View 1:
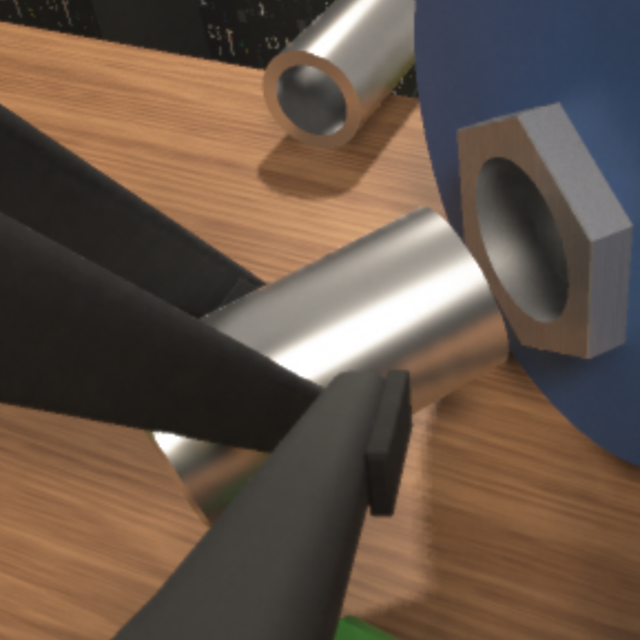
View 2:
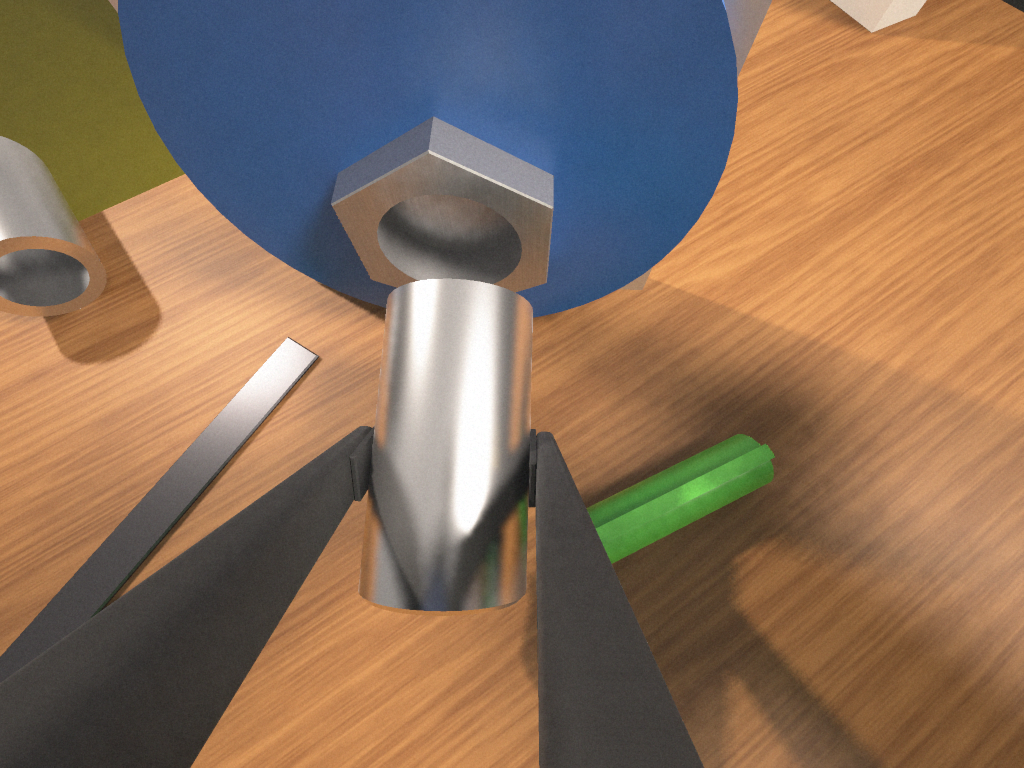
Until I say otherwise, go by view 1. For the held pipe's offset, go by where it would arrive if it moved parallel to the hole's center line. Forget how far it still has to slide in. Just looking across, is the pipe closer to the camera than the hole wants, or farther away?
closer
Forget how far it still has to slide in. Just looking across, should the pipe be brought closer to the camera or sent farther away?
farther away
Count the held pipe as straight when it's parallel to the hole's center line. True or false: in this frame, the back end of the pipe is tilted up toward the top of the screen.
False
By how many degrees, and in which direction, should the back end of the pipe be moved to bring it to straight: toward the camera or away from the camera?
6.0°, toward the camera
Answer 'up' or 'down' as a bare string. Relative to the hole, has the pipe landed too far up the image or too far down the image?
down
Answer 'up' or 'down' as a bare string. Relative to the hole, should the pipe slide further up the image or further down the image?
up
